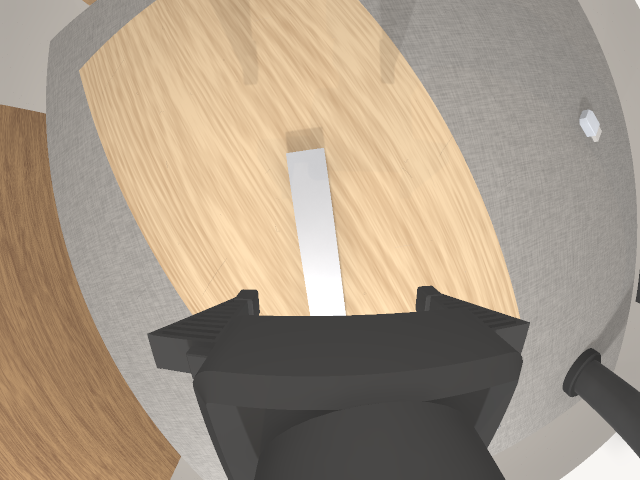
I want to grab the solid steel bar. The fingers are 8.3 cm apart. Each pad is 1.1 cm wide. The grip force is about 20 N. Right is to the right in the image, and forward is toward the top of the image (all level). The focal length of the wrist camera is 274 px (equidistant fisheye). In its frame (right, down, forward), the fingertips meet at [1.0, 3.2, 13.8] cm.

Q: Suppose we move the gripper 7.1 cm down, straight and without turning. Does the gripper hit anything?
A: No

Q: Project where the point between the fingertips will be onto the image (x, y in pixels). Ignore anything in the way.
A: [332, 266]

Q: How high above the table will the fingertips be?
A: 3.4 cm

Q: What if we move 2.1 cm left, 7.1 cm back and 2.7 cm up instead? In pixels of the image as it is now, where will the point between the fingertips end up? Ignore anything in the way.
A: [299, 434]

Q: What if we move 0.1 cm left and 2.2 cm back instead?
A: [336, 338]

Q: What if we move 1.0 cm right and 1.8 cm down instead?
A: [354, 289]

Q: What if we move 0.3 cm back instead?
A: [339, 307]

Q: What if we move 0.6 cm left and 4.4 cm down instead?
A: [325, 276]

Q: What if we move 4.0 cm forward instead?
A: [340, 224]

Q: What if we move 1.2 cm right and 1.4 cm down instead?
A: [359, 292]

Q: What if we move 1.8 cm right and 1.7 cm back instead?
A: [371, 329]
